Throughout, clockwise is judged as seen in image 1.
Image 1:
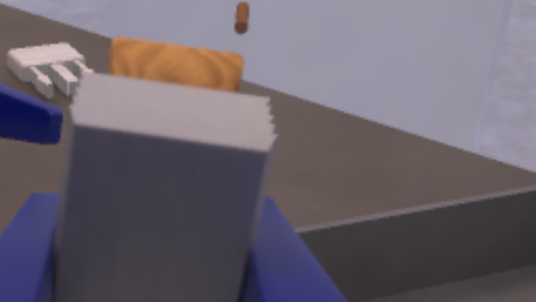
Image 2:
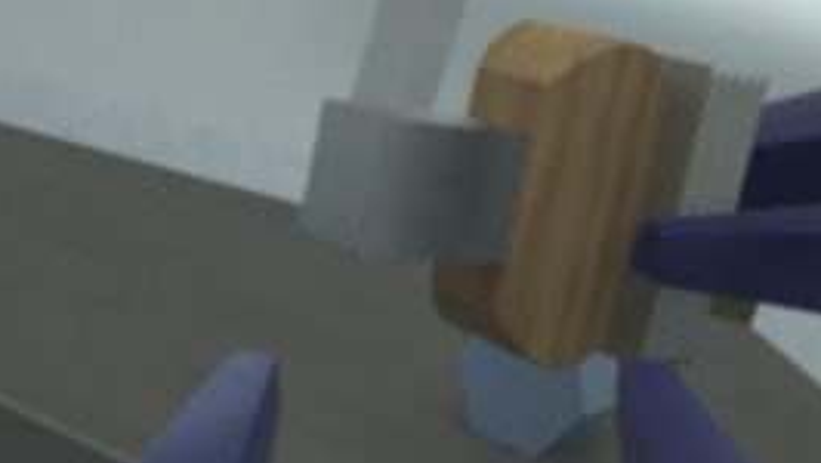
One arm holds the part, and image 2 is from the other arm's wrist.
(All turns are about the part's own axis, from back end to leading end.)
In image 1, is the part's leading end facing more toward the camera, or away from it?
Away

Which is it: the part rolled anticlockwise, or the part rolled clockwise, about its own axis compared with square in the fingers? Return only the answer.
Clockwise
